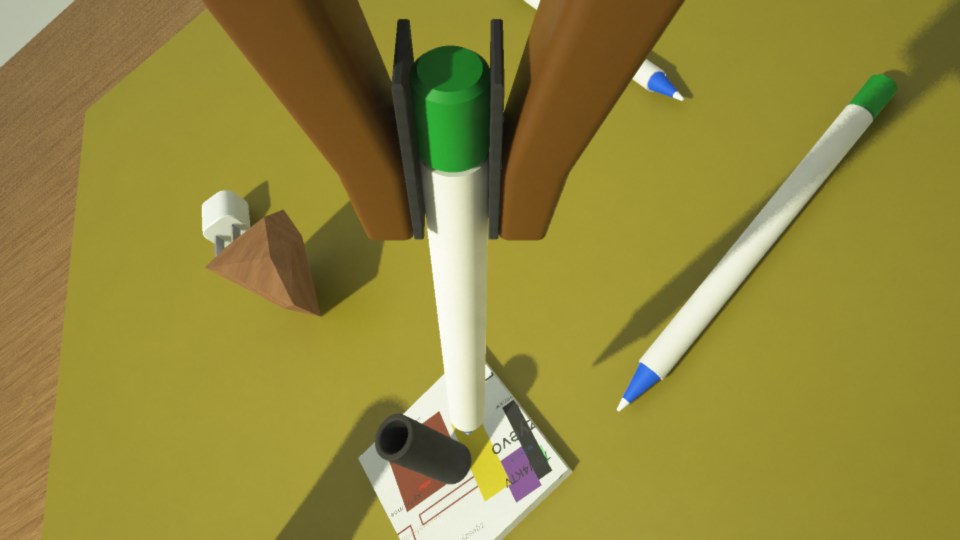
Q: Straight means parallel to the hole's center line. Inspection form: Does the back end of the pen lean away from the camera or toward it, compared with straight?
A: The back end leans 26° toward the camera.
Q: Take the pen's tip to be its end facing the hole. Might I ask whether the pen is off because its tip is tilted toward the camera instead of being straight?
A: No
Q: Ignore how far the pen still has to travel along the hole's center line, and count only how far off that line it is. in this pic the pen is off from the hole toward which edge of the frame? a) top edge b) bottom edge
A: a
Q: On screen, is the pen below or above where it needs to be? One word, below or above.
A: above
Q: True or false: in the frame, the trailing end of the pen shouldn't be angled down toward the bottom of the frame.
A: False
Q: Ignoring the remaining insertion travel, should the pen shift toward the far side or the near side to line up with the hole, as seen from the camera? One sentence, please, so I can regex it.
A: It should shift toward the far side.
